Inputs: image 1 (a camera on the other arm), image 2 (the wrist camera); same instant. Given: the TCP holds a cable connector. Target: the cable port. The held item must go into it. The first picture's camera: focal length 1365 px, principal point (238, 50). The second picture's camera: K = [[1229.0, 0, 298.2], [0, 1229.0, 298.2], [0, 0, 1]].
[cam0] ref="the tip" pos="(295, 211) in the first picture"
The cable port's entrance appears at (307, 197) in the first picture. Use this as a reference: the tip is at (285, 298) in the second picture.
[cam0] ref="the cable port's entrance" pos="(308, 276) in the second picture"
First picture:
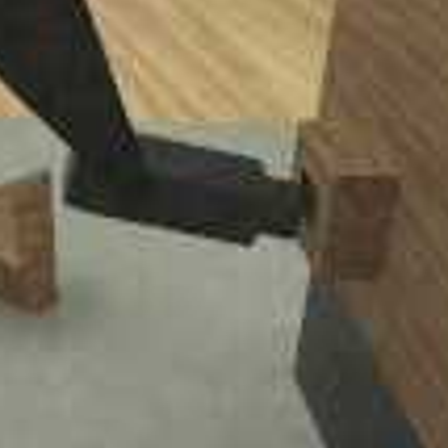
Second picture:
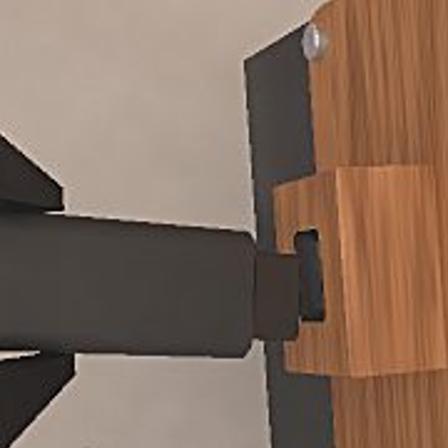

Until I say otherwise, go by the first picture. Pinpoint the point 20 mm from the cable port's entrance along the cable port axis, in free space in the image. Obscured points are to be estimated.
(207, 196)
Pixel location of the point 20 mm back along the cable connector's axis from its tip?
(196, 190)
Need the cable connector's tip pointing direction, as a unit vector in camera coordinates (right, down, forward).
[0.95, 0.23, 0.20]
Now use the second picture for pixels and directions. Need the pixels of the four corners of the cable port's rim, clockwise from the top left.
(293, 232), (318, 227), (325, 322), (299, 322)
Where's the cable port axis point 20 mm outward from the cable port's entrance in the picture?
(158, 286)
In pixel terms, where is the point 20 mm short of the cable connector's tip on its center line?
(141, 289)
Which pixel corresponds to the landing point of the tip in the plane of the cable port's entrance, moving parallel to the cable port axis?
(305, 296)
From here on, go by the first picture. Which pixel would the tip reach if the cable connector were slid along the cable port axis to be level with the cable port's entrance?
(309, 211)
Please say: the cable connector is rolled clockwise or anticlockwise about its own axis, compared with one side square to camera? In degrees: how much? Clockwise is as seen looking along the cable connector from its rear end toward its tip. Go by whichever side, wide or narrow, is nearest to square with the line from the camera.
Unclear from this view: probably between 34° clockwise and 0°. I'd look again from closer, or from another side.
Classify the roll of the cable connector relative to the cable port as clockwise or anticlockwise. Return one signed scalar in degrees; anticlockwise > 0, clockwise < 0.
-1
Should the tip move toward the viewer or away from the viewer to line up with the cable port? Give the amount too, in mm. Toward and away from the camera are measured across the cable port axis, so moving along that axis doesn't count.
1.6 mm away
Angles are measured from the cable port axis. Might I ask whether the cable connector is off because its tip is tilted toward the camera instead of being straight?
Yes
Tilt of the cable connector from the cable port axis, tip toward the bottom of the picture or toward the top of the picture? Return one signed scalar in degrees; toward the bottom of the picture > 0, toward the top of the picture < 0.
+11
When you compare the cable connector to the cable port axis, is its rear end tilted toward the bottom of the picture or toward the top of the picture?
up
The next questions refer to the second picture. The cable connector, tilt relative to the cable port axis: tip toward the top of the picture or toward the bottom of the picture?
down
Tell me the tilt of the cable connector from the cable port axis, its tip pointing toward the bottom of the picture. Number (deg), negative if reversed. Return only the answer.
+7
